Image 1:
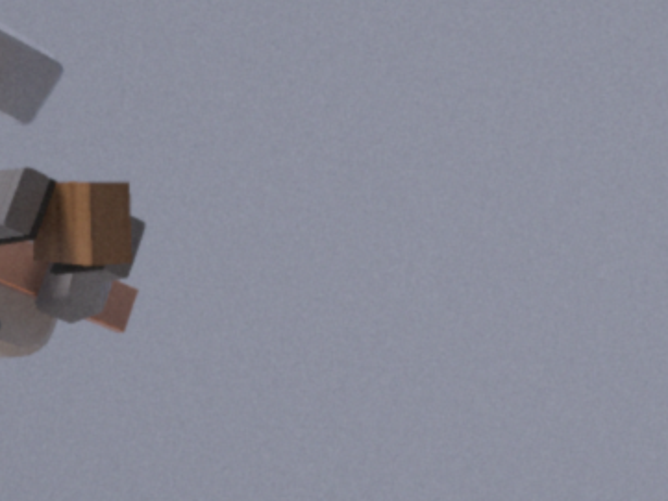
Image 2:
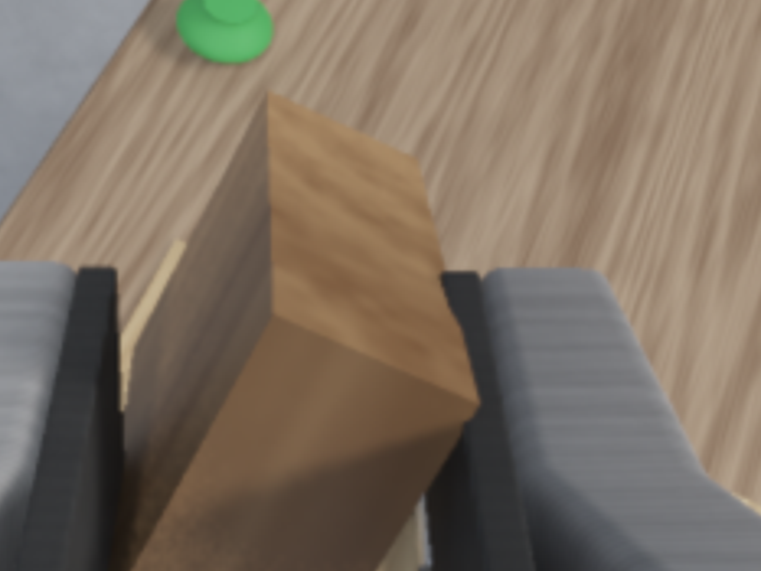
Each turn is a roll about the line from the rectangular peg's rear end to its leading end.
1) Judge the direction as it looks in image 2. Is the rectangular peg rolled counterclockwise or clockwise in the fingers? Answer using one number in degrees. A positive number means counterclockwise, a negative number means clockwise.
-26
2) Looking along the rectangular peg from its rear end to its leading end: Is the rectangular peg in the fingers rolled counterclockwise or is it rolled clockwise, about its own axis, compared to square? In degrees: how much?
26° clockwise
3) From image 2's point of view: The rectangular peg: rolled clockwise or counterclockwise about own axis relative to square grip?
Clockwise
